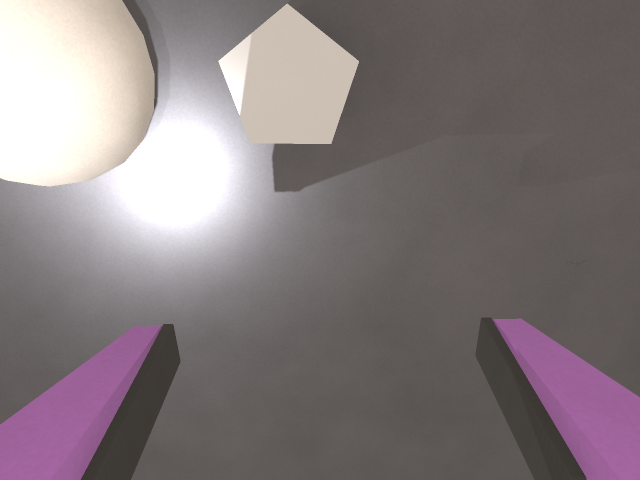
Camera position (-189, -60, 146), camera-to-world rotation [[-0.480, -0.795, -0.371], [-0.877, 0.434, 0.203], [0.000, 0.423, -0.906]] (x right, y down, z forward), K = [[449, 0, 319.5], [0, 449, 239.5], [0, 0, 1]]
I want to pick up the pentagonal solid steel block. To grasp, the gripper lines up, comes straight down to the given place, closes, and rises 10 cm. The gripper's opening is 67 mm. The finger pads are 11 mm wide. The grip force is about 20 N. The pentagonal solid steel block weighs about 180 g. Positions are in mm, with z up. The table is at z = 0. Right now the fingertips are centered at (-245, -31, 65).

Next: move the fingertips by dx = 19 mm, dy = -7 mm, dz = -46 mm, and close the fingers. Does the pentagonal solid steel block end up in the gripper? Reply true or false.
false

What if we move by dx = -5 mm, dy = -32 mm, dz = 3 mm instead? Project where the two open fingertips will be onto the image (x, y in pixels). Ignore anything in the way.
(313, 308) and (638, 301)

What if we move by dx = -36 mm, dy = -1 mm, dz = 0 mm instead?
(263, 441) and (528, 436)
